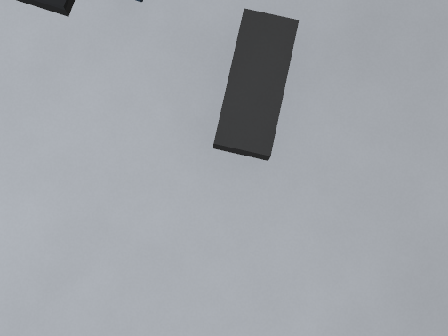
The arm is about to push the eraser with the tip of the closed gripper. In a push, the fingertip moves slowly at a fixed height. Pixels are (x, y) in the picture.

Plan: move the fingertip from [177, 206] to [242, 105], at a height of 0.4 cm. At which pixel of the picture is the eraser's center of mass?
[256, 84]

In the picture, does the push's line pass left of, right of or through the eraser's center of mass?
Through it

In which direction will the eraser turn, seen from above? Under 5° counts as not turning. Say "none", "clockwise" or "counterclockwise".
none
